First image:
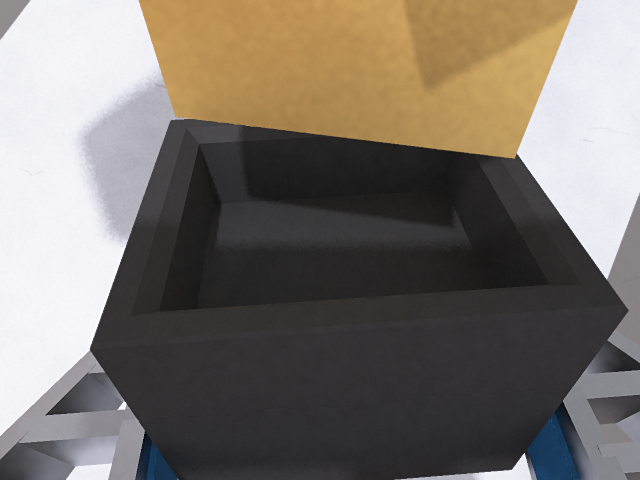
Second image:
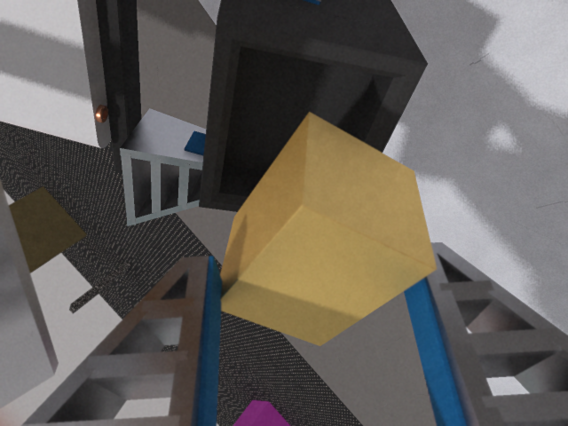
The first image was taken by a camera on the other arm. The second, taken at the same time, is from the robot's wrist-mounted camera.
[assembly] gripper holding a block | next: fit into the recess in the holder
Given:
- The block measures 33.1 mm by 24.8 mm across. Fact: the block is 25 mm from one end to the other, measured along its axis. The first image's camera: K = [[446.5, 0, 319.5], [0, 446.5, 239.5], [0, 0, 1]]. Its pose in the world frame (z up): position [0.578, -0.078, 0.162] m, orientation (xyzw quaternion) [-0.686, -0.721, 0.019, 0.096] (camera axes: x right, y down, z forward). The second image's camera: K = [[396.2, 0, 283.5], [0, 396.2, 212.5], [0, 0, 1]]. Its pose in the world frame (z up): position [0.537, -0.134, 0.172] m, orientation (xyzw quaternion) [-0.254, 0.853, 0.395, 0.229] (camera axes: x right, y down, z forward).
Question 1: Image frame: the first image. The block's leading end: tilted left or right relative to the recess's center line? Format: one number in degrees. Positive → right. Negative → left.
-1
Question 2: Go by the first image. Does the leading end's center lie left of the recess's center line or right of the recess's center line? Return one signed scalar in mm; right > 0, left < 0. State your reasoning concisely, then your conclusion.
Leading end at [356, 70], recess at [341, 189]
Gap along the axis ≈ 13.1 mm
Pushed straight in, it lands at [353, 167]
Its miss has a component of 11.8 px right
Scale that way ≈ 7.72 px/mm
Offset = 11.8 / 7.72 = 1.5 mm
So: +1.5
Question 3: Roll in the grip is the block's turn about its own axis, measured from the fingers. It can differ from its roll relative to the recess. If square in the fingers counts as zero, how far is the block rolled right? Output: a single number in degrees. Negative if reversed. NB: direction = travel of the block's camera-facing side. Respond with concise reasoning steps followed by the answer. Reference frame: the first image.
Across its leading end, its midline runs from [219, 57] to [508, 85]
Square in the fingers, that would run from [212, 100] to [484, 44]
So it's rolled about 32° left
So: -32
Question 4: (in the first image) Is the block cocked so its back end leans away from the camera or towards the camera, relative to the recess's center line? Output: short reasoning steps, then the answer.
If it were straight, the block would be seen about 67° from end-on
It's seen about 61° from end-on
Its back end leans 67 - 61 = 6° towards the camera, so its leading end points away from the camera
So: Towards
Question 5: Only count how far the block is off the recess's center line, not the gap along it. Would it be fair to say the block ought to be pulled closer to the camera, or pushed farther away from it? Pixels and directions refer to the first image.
pulled
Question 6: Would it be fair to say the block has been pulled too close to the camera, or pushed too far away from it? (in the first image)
pushed
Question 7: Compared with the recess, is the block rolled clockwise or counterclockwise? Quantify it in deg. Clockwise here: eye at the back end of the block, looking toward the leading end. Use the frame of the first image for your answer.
Clockwise, 17 degrees
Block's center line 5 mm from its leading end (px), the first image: [358, 26]
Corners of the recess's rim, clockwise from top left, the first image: [196, 133], [461, 118], [555, 272], [153, 300]
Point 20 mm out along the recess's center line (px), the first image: [343, 20]
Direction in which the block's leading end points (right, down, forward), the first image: [0.02, 0.64, 0.77]
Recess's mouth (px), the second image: [296, 147]
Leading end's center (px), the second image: [317, 195]
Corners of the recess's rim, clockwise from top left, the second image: [240, 50], [395, 82], [334, 213], [218, 197]
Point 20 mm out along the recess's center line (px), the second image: [300, 208]
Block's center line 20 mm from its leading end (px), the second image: [314, 269]
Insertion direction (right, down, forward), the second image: [-0.03, -0.73, 0.68]
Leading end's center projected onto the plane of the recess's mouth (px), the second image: [312, 157]
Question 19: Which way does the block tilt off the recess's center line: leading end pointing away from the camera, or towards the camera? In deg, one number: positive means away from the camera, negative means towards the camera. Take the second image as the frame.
+3
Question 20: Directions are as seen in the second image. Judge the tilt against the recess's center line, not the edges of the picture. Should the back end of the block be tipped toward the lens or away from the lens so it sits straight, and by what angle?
Away from the lens, 3°
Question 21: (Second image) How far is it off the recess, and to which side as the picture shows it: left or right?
3.6 mm to the right
